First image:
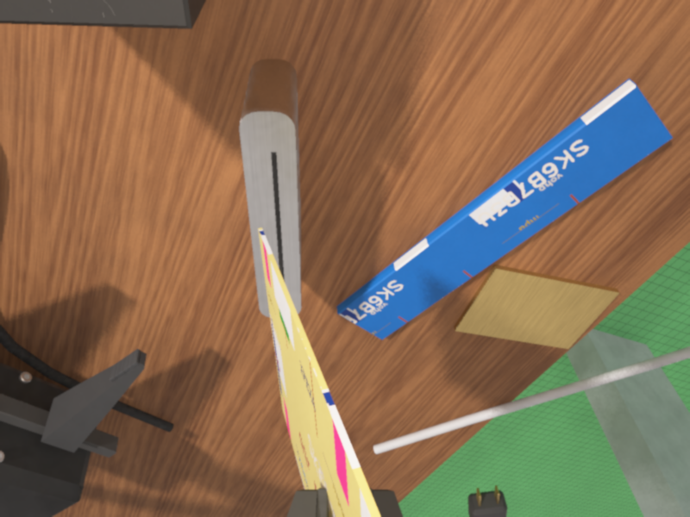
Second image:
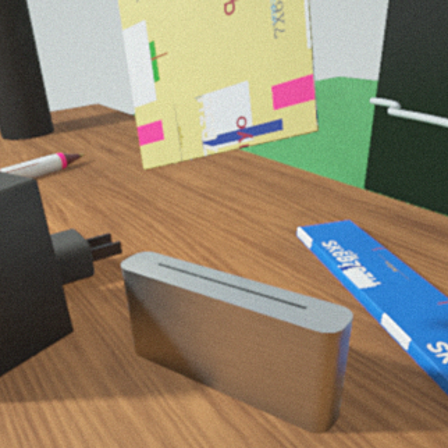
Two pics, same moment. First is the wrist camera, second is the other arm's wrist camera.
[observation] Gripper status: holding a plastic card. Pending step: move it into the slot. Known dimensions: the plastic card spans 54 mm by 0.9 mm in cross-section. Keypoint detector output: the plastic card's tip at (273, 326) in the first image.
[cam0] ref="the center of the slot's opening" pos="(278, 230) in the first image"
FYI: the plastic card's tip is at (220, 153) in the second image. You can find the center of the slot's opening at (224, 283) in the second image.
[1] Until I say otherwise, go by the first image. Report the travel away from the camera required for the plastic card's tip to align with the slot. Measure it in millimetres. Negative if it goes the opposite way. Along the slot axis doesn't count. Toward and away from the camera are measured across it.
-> 0.0
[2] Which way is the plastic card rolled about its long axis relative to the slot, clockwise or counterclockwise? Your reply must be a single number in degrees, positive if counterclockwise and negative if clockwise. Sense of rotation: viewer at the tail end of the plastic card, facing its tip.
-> 2
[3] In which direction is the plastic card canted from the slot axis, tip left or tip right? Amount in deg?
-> Left, 11°
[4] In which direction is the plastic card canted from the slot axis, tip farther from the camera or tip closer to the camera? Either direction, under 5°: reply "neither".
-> Farther
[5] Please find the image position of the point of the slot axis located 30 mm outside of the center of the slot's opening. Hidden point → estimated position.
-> (274, 301)
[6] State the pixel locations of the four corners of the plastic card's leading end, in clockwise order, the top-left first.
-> (258, 233), (262, 233), (285, 404), (282, 405)
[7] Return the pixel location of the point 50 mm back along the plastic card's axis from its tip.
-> (324, 487)
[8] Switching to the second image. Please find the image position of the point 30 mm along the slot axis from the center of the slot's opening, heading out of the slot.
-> (221, 185)
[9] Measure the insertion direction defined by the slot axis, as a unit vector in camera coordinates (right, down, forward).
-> [0.07, 0.82, 0.57]
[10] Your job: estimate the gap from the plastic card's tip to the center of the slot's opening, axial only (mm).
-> 38.6 mm
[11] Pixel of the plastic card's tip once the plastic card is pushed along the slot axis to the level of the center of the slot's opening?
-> (224, 283)
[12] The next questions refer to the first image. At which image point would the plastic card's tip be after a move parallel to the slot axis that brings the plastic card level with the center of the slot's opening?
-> (278, 230)
